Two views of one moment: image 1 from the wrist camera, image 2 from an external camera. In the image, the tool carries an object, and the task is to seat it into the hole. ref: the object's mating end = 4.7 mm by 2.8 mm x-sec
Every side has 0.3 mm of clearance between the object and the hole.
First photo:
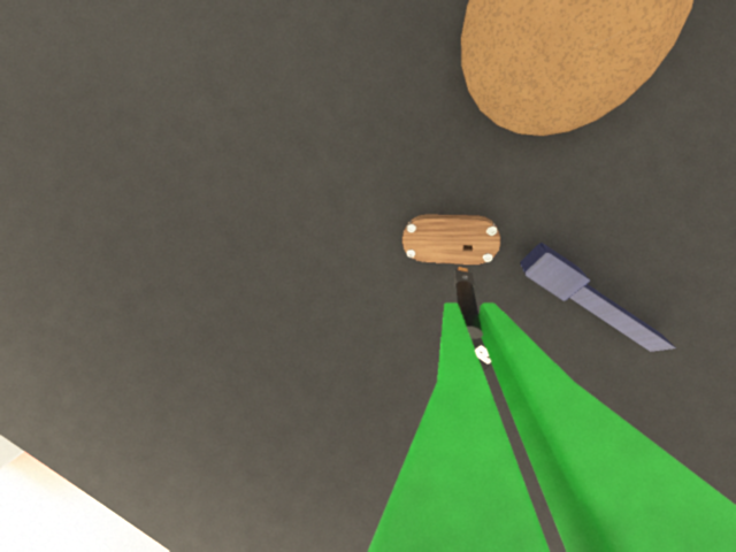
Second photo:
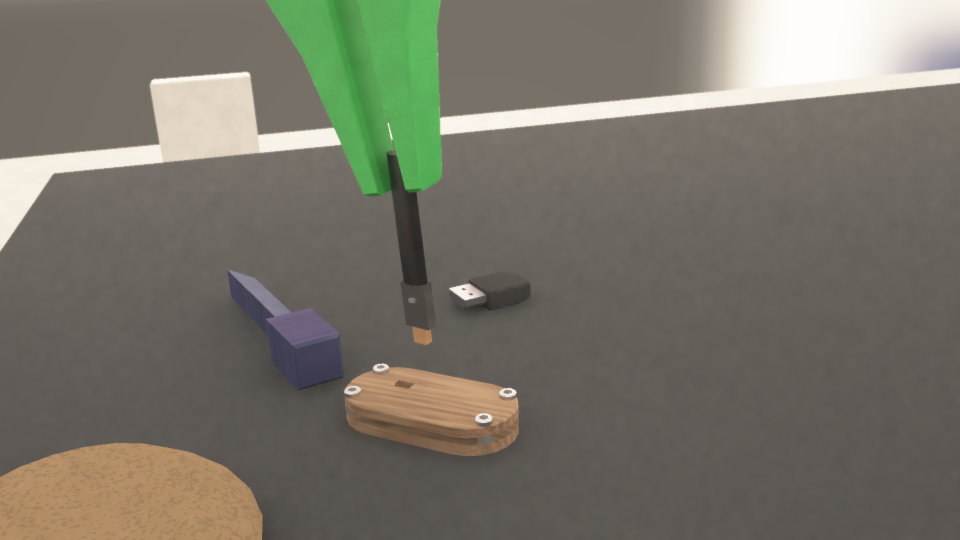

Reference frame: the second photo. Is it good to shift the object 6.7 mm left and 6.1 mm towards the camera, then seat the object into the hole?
No. Swing the object's rear end 3° right, pivoting on its tip. Twist it 10° counterclockwise, as seen from its rear end. Then make that move, and guide it straight in.
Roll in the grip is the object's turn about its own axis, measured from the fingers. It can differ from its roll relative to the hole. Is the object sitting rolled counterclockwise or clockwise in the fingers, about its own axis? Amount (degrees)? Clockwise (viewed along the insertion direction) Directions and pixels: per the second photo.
Hard to tell from this view: somewhere between 33° clockwise and 3° clockwise. I'd look again from closer, or from another side.
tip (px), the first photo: (462, 269)
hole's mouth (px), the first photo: (468, 248)
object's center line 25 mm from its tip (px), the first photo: (465, 290)
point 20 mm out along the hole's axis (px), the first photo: (469, 262)
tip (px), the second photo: (423, 341)
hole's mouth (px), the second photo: (403, 384)
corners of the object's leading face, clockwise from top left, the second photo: (414, 342), (420, 338), (432, 341), (426, 345)
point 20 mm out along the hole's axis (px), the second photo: (398, 322)
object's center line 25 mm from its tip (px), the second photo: (413, 265)
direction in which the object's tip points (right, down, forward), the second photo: [0.09, 0.92, 0.38]
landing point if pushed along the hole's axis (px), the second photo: (425, 373)
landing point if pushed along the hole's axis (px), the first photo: (461, 262)
